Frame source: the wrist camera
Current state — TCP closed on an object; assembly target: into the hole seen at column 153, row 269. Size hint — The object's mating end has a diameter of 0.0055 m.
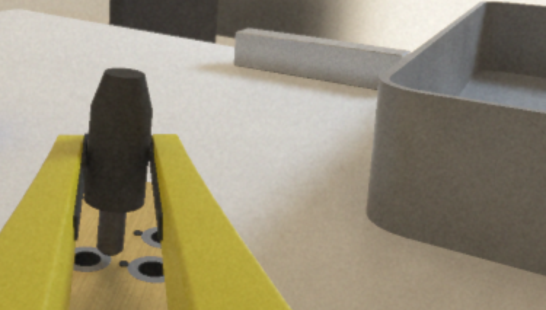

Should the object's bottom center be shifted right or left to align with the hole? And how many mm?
8.8 mm right
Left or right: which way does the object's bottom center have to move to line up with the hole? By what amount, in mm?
8.8 mm right
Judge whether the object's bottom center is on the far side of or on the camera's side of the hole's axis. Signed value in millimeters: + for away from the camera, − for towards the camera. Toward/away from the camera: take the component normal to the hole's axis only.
+3.1
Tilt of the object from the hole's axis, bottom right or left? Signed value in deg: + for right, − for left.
-3
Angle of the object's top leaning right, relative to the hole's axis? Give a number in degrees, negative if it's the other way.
+3
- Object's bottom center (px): (109,251)
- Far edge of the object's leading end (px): (110,246)
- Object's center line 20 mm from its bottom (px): (117,156)
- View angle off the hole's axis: 61 degrees
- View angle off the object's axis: 62 degrees
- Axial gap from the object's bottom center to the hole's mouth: 1.7 mm
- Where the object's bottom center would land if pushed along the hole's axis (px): (109,259)
